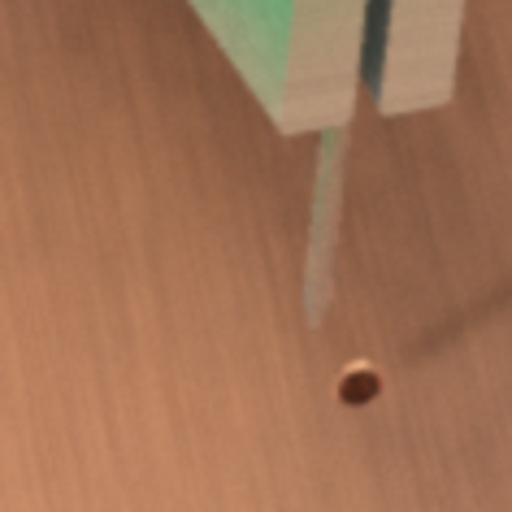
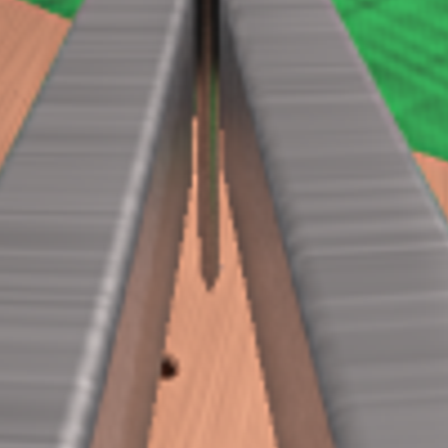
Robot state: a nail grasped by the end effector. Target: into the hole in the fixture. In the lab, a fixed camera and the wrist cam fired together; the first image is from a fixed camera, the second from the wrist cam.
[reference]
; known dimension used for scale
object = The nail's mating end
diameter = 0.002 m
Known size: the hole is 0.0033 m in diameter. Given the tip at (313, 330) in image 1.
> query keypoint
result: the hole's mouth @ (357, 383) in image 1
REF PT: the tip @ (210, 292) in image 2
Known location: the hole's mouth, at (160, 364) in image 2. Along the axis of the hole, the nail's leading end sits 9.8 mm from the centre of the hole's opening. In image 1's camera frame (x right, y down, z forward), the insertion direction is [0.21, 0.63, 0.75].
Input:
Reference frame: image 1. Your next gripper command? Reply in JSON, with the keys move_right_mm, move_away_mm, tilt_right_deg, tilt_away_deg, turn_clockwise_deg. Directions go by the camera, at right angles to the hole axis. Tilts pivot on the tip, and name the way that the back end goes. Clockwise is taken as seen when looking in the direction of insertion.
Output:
{"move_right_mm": 1.5, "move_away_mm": 1.6, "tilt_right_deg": -20, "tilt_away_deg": -3, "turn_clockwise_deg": 0}
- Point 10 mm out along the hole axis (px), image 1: (324, 305)
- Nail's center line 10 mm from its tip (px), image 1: (324, 232)
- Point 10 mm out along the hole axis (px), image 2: (195, 298)
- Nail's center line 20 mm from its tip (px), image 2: (207, 134)
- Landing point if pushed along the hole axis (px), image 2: (175, 357)
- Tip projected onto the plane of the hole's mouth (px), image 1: (345, 407)
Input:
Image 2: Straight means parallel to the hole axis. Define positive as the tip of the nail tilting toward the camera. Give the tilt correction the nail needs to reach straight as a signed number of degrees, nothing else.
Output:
8.1
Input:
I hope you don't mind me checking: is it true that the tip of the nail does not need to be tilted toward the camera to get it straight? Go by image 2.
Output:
No
